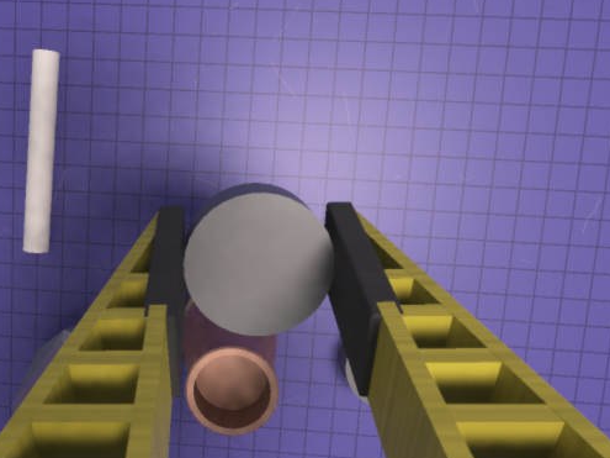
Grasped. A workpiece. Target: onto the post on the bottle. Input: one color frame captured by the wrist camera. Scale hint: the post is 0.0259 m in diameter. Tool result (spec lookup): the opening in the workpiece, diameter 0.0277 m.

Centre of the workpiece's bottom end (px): [253, 250]
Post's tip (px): [231, 392]
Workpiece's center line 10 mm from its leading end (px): [257, 263]
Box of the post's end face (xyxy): [187, 348, 277, 434]
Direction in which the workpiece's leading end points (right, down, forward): [0.03, -0.25, 0.97]
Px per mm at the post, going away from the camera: 3.5

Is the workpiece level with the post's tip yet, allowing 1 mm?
No
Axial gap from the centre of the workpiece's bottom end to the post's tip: 16.0 mm
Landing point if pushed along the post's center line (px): [249, 240]

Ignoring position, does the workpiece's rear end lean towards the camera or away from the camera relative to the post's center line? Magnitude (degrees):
Away, 8°

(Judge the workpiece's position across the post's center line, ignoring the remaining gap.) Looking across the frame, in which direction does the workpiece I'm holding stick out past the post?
To the right.

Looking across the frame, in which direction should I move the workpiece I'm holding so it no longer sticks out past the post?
To the left.

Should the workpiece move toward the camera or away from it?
away
